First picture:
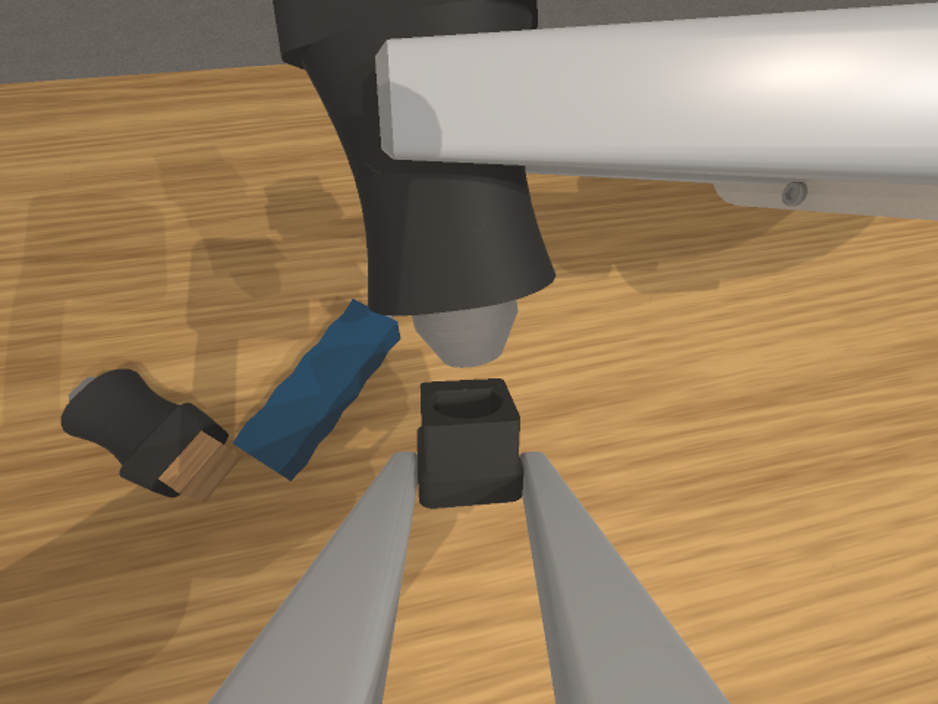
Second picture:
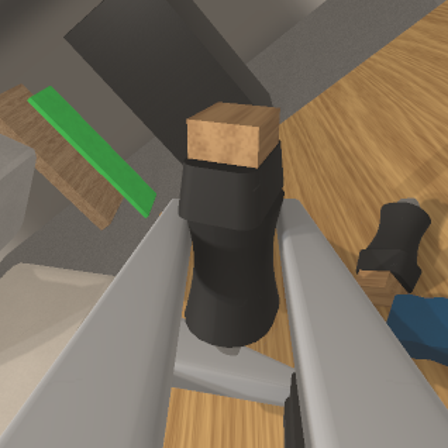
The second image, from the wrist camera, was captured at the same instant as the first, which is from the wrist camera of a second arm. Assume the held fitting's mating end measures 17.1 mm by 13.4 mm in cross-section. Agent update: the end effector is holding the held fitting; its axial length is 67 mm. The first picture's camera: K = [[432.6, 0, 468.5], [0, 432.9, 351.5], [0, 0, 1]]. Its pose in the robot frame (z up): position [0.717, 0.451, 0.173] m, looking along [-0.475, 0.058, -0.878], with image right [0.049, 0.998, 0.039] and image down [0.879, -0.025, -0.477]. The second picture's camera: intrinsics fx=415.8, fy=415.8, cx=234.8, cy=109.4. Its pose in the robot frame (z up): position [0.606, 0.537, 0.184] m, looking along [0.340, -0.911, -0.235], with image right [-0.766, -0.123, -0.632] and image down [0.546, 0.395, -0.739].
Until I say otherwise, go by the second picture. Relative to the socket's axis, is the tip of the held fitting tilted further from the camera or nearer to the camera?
nearer

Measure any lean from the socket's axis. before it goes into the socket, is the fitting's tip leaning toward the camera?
yes

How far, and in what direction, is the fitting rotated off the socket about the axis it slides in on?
16 degrees clockwise

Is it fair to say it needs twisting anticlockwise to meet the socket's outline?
Yes

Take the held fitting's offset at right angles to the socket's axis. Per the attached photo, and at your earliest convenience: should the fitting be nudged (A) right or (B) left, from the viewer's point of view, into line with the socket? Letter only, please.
A

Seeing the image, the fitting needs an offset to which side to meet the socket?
The right

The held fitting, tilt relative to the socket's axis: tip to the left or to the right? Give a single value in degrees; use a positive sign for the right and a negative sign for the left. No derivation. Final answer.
1

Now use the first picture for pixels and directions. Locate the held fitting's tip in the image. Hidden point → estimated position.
(472, 353)

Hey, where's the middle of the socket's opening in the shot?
(466, 399)

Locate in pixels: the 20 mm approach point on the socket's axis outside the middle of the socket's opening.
(466, 325)

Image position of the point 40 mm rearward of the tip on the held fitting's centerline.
(423, 83)

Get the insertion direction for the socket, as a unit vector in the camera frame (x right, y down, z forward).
[0.00, 0.93, 0.37]

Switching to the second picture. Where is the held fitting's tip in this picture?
(232, 340)

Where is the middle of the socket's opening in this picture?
(332, 412)

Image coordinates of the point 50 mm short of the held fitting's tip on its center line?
(235, 176)

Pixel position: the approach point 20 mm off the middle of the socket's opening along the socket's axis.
(339, 367)

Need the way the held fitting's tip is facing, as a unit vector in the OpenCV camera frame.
[-0.01, 0.97, 0.24]

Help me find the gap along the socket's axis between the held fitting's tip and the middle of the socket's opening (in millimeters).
24.8 mm

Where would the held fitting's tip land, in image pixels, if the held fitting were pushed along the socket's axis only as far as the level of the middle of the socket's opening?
(232, 396)

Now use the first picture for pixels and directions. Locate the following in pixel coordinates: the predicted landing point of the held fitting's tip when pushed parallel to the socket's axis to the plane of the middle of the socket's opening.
(472, 474)

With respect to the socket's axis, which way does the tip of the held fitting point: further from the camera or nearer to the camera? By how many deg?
further, 1°
